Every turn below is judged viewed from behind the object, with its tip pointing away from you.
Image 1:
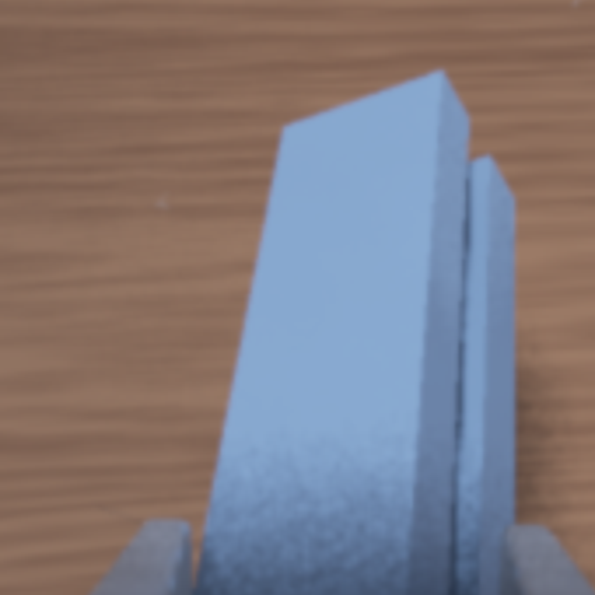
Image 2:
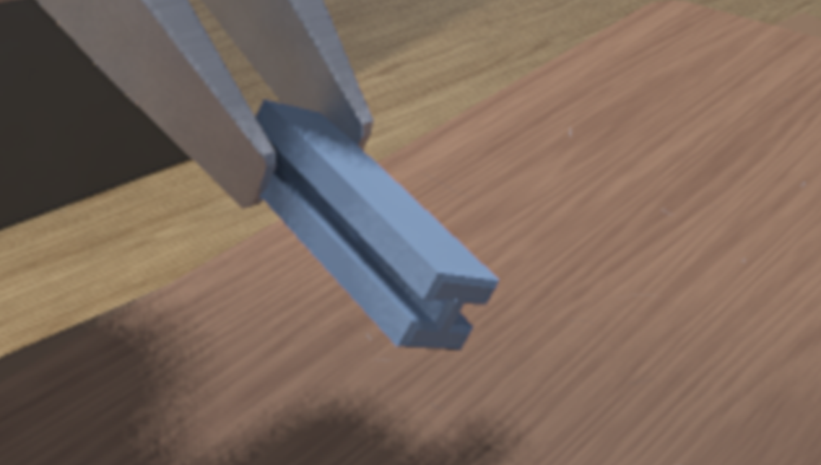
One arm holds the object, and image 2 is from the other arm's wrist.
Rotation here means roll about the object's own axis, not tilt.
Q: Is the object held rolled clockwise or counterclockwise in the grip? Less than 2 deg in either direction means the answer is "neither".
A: Counterclockwise
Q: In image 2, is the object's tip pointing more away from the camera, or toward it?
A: Toward
